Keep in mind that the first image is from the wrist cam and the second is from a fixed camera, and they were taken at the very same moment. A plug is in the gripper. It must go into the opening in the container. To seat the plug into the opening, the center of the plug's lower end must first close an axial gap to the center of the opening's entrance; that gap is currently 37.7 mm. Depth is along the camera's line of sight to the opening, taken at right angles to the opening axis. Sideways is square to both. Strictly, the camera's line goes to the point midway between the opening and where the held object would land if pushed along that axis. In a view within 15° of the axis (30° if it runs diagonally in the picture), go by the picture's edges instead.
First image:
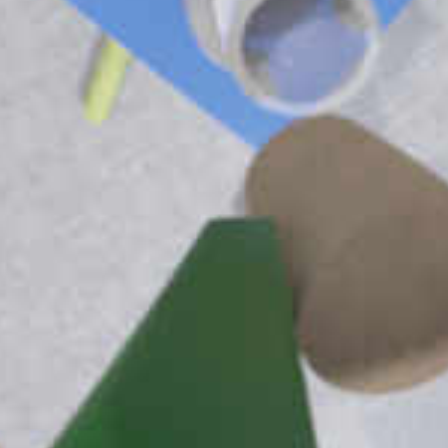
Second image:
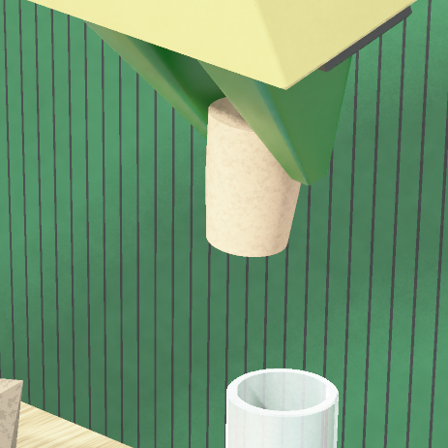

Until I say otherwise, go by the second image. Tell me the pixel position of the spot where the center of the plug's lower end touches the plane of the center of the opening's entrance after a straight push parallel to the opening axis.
(244, 391)
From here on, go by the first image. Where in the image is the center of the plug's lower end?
(315, 180)
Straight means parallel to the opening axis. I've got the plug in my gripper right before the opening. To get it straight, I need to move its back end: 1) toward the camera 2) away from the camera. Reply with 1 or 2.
1
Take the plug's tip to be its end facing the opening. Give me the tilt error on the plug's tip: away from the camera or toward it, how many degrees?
Toward the camera, 4°
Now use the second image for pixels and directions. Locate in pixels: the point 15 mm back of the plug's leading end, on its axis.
(253, 178)
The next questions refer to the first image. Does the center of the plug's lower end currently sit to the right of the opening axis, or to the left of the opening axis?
Left
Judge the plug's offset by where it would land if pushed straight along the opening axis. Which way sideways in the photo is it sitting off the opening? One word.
left
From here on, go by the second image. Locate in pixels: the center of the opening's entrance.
(282, 390)
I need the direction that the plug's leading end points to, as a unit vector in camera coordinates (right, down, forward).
[-0.10, 0.92, 0.38]
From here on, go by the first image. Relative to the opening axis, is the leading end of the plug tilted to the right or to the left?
Left
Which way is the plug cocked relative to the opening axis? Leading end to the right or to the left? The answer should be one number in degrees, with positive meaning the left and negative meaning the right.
7
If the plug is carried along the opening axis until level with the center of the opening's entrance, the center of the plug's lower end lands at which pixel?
(275, 87)
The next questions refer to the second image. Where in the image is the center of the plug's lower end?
(246, 238)
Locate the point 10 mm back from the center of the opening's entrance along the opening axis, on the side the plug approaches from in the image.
(283, 351)
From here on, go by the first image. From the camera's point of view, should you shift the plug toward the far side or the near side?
The near side
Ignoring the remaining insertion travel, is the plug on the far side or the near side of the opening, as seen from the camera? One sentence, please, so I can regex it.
It is on the far side.
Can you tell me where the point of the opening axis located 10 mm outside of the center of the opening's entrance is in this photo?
(316, 61)
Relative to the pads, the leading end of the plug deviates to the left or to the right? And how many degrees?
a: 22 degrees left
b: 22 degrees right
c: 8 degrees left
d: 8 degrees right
c
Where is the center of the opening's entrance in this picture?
(305, 43)
